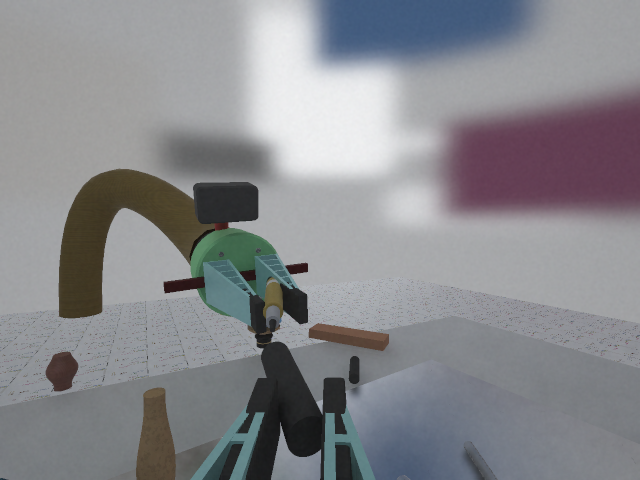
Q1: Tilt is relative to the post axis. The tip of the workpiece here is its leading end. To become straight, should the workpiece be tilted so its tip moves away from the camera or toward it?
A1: It should be tilted so its tip moves toward the camera.

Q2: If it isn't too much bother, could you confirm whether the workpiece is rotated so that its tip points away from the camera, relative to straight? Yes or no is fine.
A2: Yes

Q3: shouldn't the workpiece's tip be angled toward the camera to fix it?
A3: yes

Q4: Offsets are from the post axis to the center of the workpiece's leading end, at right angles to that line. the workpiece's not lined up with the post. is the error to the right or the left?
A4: to the right

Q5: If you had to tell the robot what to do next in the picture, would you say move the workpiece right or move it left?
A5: I'd say move it left.

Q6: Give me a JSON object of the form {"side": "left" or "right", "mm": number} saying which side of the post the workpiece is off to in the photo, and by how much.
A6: {"side": "right", "mm": 2}

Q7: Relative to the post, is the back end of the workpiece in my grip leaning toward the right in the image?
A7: Yes

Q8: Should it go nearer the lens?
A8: No

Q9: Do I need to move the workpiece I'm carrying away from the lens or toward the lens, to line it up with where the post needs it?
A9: I need to move it away from the lens.
